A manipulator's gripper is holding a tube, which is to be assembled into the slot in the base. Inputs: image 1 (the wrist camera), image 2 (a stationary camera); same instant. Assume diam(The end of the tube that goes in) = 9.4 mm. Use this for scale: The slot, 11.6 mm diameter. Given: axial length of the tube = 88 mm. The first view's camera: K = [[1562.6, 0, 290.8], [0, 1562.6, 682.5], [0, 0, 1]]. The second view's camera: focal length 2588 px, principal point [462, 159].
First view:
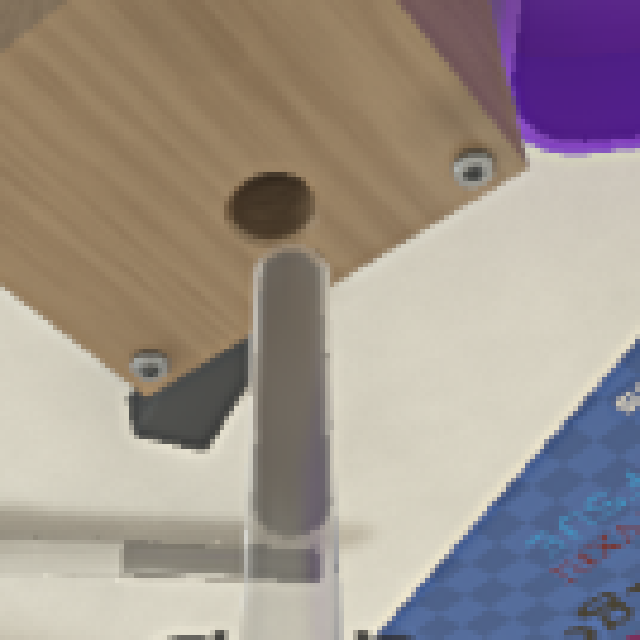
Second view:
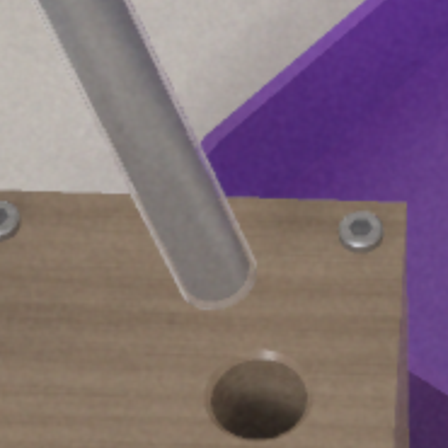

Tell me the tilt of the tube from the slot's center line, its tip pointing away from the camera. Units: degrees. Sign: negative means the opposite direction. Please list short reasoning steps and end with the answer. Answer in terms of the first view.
If it were straight, the tube would be seen about 44° from end-on
It's seen about 28° from end-on
Its tail end leans 44 - 28 = 16° closer to the camera, so its tip points farther from the camera
Final answer: 16
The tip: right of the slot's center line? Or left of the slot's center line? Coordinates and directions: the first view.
right
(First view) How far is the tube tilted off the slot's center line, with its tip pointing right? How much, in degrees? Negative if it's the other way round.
3
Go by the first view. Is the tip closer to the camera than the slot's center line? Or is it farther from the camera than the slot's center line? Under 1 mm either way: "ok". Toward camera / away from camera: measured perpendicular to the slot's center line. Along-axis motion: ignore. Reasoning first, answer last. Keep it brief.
The first view: tip at [291, 274], slot at [273, 210]
The second view: tip at [221, 282], slot at [258, 395]
Let g be the gap along the axis, d the offset away from the first view's camera, and s the offset to the right in the first view
s ≈ 1.3 mm
In the first view it looks 7.8 mm out along the axis: 0.67 g + 0.74 d = 7.8
In the second view it looks 13.4 mm out along the axis: 0.55 g - 0.54 d + 0.63 s = 13.4
Solving: g = 17.6 mm, d = -5.4 mm
Final answer: closer
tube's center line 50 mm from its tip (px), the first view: [291, 513]
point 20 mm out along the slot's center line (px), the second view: [250, 298]
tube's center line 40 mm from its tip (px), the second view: [98, 34]
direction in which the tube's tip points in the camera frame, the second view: [0.26, 0.69, 0.68]
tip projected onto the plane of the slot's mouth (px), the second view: [230, 367]
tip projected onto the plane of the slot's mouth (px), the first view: [280, 178]
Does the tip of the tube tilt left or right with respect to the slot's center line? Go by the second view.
right
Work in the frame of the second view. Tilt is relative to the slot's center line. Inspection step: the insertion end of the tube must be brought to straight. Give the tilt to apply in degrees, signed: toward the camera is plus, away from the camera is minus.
-9°
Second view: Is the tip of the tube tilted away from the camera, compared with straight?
No
